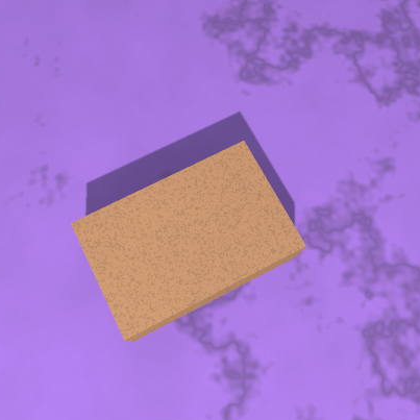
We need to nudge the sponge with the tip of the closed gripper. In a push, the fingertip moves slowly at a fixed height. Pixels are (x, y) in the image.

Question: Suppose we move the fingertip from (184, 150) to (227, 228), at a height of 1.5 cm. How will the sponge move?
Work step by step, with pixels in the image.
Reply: In the image, it goes mostly down.
The center of mass is at (188, 241).
The push's line passes right of the center of mass.
Pushing down, right of the center of mass, turns it clockwise.
Answer: It slides, and turns clockwise by about 30° (seen from above).
